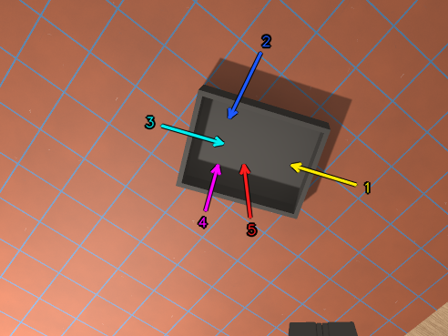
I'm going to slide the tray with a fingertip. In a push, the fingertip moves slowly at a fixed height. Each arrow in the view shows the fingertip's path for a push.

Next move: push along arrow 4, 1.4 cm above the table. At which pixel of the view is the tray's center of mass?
(252, 152)

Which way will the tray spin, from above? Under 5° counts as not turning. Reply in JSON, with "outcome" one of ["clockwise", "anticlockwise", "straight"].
{"outcome": "clockwise"}
